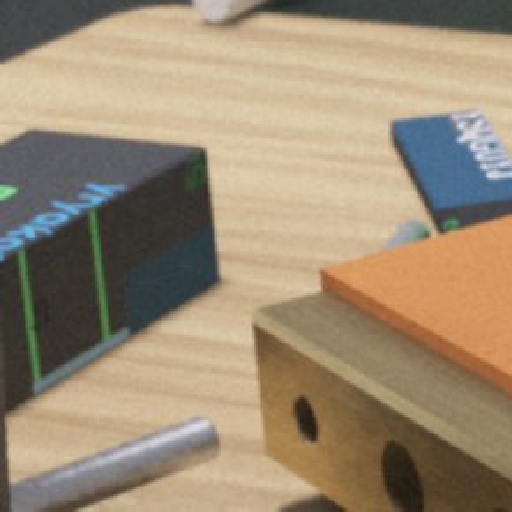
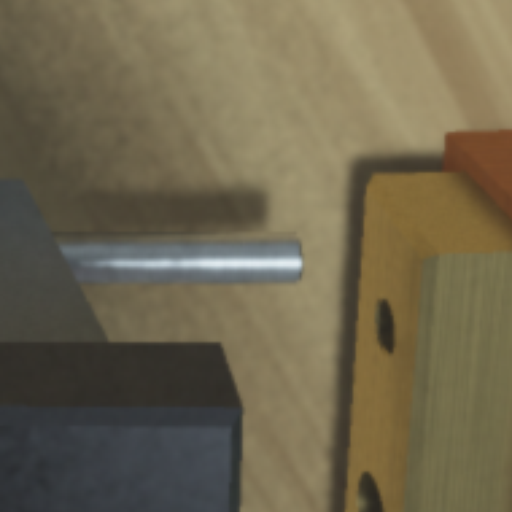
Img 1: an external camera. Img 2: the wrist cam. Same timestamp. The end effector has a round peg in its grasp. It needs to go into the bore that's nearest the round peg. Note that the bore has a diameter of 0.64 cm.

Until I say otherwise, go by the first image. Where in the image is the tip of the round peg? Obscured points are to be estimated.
(210, 436)
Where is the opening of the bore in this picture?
(305, 420)
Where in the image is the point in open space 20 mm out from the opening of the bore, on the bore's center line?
(165, 462)
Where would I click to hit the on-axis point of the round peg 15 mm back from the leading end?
(106, 474)
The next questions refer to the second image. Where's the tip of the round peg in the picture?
(298, 257)
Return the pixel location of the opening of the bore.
(384, 326)
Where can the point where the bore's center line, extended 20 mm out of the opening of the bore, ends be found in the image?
(213, 331)
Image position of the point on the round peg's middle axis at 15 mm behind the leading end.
(168, 258)
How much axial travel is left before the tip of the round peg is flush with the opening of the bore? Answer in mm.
10 mm
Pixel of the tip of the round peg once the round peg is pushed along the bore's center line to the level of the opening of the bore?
(383, 255)
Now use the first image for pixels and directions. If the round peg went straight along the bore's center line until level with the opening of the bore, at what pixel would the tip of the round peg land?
(278, 415)
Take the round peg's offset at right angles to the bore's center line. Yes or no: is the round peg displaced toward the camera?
No
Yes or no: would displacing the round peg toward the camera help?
Yes
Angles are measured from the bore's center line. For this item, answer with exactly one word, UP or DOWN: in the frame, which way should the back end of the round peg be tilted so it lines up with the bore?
UP
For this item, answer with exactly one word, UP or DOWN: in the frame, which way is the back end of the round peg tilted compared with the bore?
DOWN
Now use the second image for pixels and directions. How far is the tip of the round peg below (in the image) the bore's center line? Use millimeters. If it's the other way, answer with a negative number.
-8
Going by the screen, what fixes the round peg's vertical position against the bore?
Bring it lower
